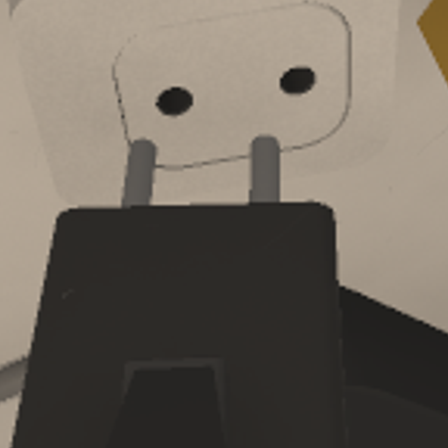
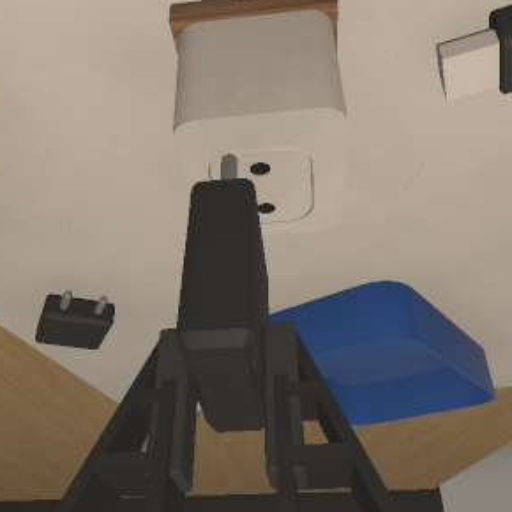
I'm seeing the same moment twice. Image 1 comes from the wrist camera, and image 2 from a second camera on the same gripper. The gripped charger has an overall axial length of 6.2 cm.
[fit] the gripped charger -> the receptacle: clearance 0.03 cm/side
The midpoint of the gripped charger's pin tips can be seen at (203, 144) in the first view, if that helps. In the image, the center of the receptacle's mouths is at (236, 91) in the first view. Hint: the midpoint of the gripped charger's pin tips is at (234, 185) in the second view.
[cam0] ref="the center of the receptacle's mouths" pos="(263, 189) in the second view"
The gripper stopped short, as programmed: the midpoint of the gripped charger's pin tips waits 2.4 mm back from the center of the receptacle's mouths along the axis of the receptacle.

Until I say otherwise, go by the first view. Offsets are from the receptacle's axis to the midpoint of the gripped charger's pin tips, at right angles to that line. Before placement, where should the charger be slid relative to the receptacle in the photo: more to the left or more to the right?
It should be slid more to the right.
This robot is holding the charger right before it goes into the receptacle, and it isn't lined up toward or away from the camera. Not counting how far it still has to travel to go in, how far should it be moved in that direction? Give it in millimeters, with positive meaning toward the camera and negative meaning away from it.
+7 mm
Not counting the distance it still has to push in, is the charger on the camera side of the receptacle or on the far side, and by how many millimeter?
On the far side, 7 mm.
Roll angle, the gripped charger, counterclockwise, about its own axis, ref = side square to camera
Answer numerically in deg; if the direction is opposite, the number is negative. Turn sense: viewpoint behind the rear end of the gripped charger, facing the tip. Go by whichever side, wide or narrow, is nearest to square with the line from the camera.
8
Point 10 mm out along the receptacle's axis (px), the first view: (248, 135)
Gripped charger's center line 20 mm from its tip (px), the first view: (196, 242)
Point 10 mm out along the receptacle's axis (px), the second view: (264, 218)
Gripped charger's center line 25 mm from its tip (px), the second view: (232, 253)
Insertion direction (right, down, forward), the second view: [-0.02, -0.84, 0.54]
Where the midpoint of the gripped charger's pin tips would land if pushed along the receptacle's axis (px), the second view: (234, 179)
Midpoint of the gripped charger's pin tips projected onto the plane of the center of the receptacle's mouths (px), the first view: (201, 134)
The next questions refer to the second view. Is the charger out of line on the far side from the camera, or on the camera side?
On the camera side, 5 mm.
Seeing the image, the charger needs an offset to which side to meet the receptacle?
The right
